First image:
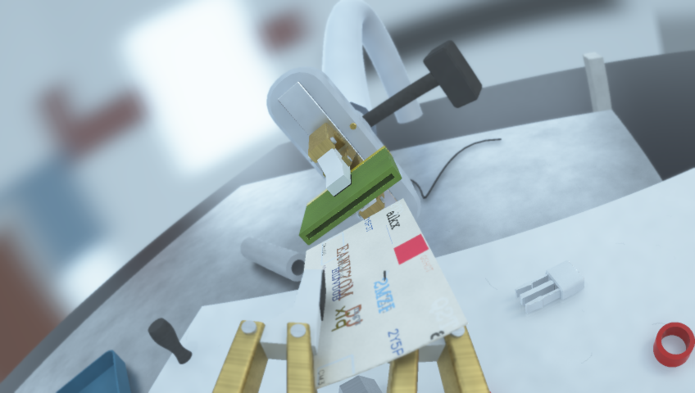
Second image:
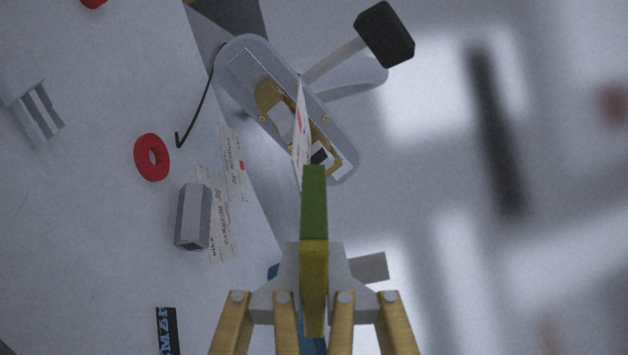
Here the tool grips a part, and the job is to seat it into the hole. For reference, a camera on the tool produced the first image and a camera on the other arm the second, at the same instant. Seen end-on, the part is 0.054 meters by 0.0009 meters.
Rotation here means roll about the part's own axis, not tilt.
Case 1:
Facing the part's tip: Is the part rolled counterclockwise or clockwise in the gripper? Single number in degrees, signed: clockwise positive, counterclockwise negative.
30

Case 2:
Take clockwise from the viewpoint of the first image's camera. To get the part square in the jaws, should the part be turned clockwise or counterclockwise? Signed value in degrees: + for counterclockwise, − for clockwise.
-30

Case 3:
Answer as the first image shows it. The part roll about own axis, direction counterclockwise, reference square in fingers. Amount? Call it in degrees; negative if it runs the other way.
30
